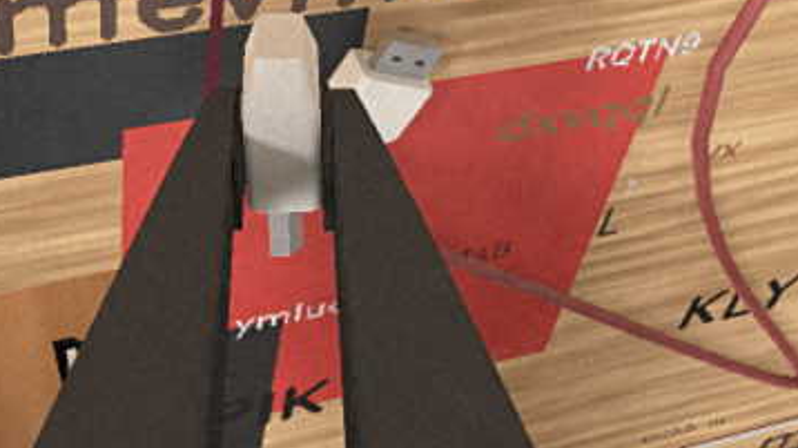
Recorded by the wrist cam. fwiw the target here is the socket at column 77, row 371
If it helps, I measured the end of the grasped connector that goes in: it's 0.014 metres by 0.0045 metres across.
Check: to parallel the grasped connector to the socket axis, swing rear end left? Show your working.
Tip at [286, 224]
30 mm back along its center line: [279, 38]
If it were straight, that would be at [284, 35]
The difference has a component of 6.0 px left
At about 7.49 px/mm, that's 6.0 / 7.49 = 0.8 mm
Its rear end leans asin(0.8 / 30) = 2° that way, so its tip points right
=> no
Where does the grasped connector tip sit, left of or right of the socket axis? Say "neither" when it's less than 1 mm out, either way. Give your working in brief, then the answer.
Tip at [286, 224], socket at [77, 371]
Gap along the axis ≈ 17.6 mm
Pushed straight in, it lands at [287, 325]
Its miss has a component of 212.1 px right
Scale that way ≈ 6.95 px/mm
Offset = 212.1 / 6.95 = 30.5 mm
=> right
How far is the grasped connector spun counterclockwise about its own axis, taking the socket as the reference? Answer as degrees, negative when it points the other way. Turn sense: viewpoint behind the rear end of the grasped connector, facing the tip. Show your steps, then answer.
Across its tip, its midline runs from [270, 225] to [302, 224]
Matched to the socket, that would run from [271, 228] to [301, 221]
So it's rolled about 19° clockwise
=> -19
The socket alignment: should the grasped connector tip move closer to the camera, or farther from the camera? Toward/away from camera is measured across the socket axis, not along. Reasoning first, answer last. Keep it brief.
Tip at [286, 224], socket at [77, 371]
Gap along the axis ≈ 17.6 mm
Pushed straight in, it lands at [287, 325]
Its miss has a component of 31.3 px farther from the camera
Scale that way ≈ 4.85 px/mm
Offset = 31.3 / 4.85 = 6.5 mm
=> closer
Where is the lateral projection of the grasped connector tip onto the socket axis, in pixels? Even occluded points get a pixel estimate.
[68, 267]
